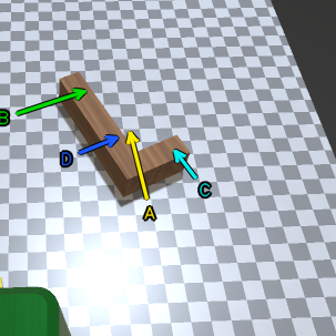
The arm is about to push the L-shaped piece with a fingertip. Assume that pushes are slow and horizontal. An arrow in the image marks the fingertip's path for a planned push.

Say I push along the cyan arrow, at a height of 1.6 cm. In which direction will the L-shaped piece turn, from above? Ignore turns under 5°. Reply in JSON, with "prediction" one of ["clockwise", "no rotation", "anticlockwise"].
{"prediction": "anticlockwise"}
